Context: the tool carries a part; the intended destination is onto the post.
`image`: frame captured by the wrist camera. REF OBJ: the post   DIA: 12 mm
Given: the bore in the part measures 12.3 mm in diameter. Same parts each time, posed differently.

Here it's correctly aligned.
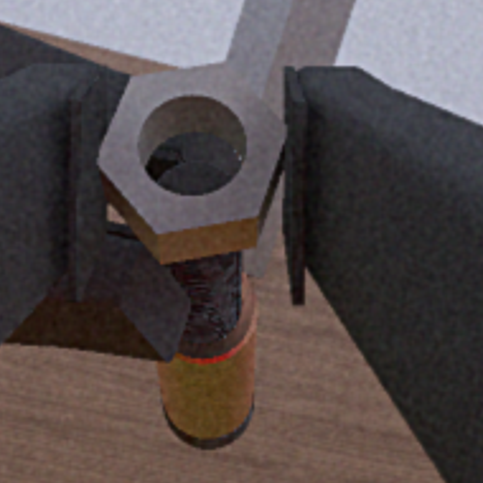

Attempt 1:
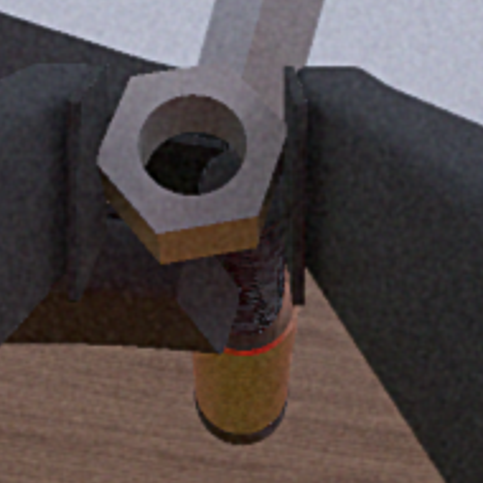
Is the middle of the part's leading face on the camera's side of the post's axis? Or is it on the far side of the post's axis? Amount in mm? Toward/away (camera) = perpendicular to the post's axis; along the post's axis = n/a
Camera's side, 0.4 mm

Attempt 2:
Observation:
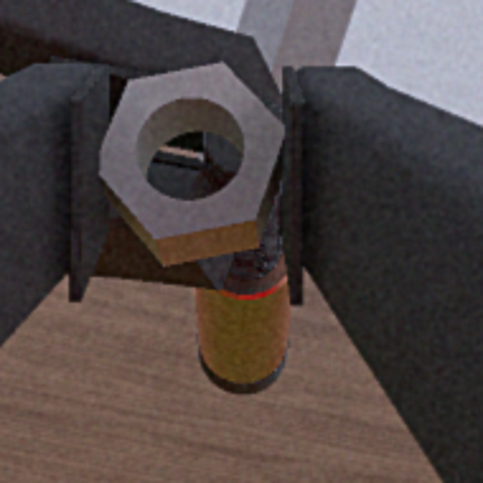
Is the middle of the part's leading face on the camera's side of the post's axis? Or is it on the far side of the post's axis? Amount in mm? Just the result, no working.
Camera's side, 10.1 mm

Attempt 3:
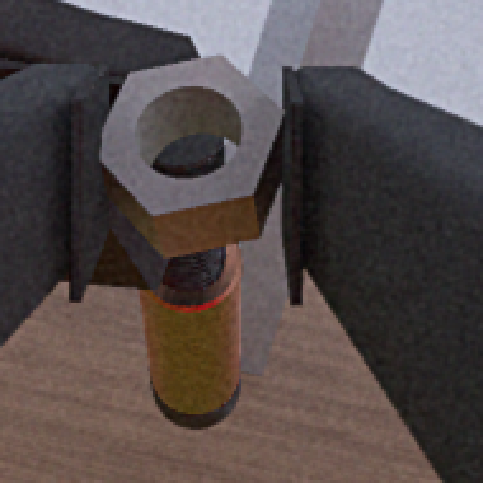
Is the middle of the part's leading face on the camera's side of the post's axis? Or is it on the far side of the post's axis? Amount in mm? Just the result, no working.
Camera's side, 12.2 mm

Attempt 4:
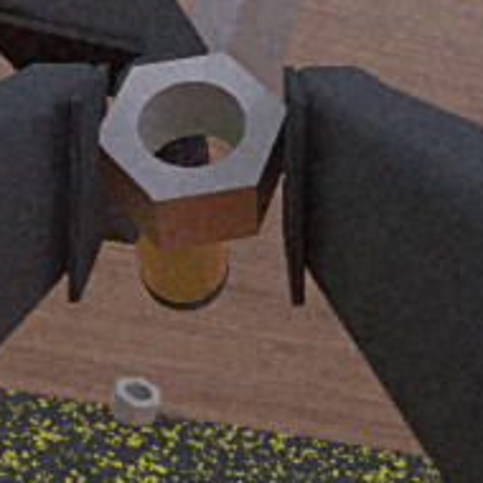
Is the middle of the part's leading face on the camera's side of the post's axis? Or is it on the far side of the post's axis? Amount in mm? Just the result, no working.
Camera's side, 12.1 mm

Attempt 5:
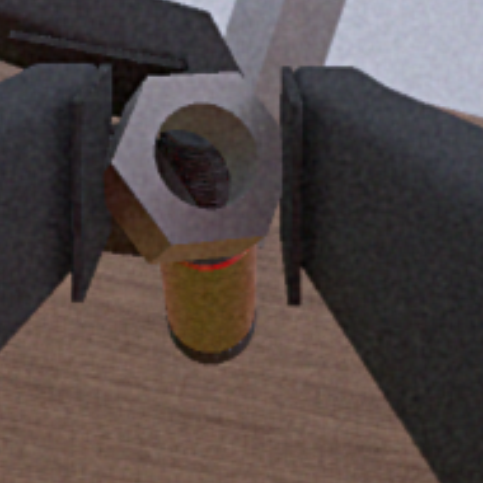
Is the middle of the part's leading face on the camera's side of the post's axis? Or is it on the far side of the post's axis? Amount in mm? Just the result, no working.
Camera's side, 13.6 mm

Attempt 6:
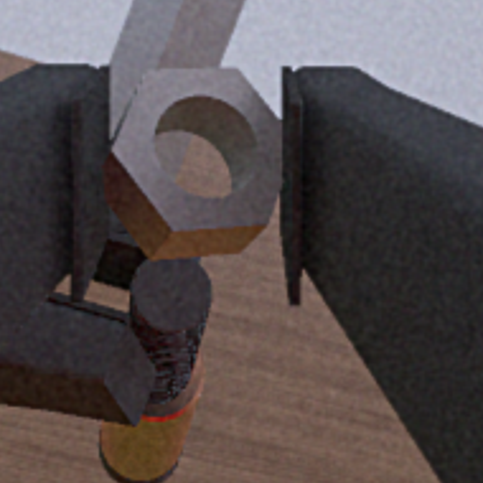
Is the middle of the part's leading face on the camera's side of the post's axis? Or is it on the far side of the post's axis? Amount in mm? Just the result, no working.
Far side, 1.5 mm

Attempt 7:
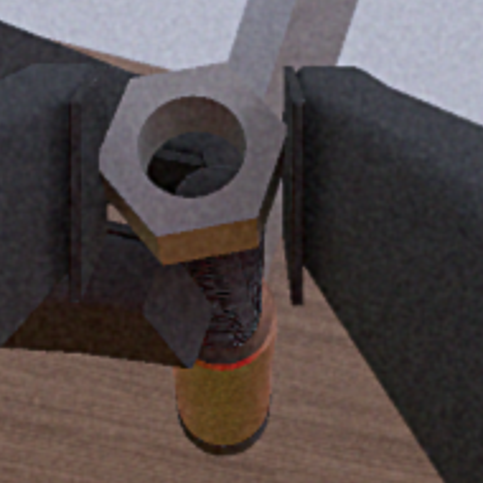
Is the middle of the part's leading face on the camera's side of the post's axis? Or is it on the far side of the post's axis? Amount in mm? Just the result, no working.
Far side, 1.1 mm
